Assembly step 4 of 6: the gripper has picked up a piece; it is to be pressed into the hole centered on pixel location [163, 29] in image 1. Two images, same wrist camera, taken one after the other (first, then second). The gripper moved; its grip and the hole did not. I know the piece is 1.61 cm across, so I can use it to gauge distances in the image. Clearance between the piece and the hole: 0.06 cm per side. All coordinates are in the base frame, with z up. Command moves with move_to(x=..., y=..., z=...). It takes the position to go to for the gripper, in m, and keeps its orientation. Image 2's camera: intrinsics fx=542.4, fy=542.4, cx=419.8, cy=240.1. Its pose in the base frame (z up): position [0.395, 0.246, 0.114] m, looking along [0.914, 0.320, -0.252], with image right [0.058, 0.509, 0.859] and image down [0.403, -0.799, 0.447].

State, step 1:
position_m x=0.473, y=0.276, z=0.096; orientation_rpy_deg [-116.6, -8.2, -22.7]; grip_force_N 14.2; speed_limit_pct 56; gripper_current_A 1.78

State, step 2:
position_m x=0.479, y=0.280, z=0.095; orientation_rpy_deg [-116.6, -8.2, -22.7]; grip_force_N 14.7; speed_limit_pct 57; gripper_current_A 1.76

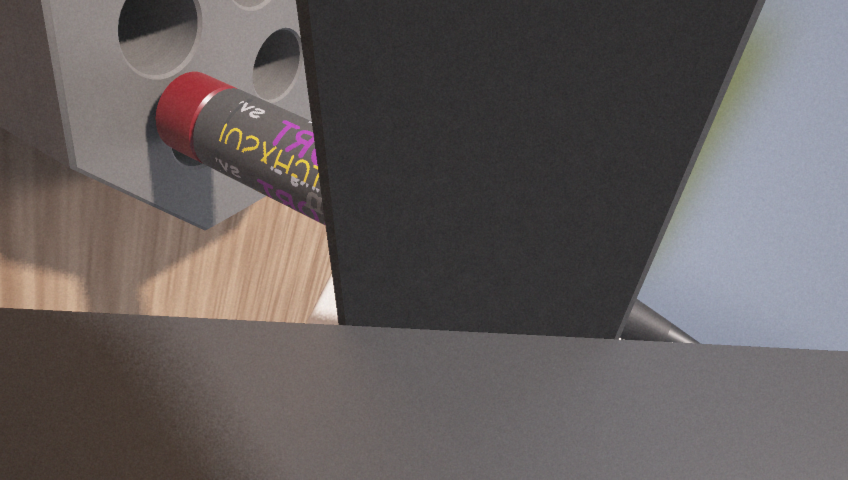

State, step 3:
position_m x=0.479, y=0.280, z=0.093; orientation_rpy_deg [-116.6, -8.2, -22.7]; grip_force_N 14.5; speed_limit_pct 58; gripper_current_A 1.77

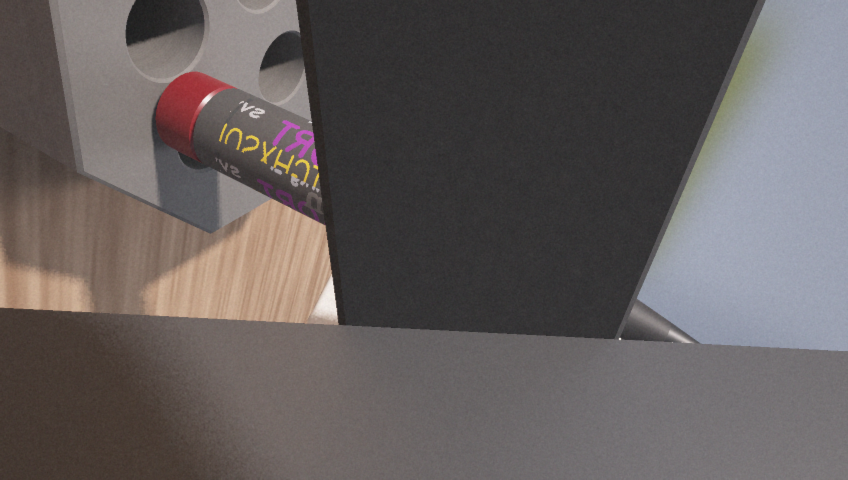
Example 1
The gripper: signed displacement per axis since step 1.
x=0.006, y=0.004, z=-0.003
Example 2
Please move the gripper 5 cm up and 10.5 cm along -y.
move_to(x=0.479, y=0.175, z=0.143)
